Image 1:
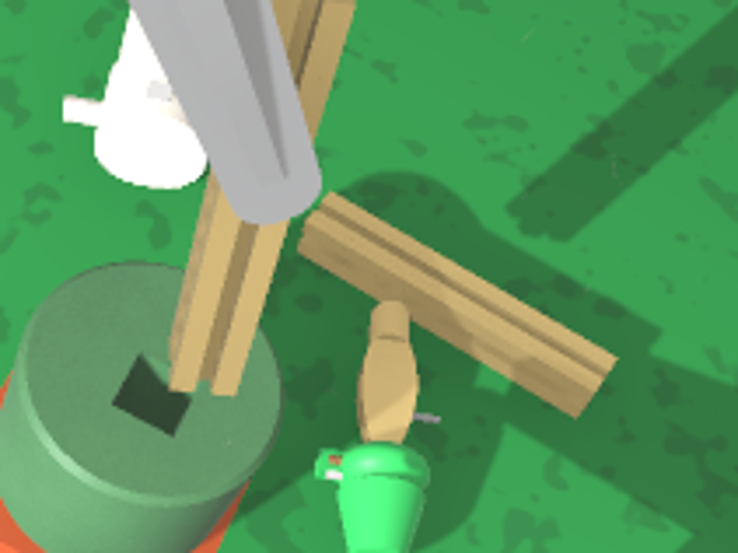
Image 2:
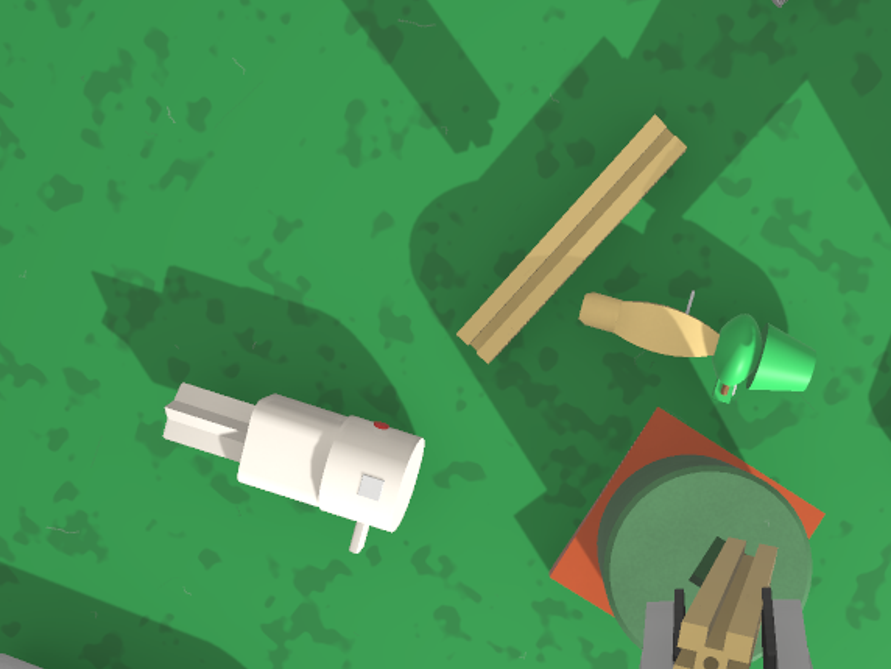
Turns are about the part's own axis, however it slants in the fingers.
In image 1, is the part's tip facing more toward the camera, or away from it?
Away
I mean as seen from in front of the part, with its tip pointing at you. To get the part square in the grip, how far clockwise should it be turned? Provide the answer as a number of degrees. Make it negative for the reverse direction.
12
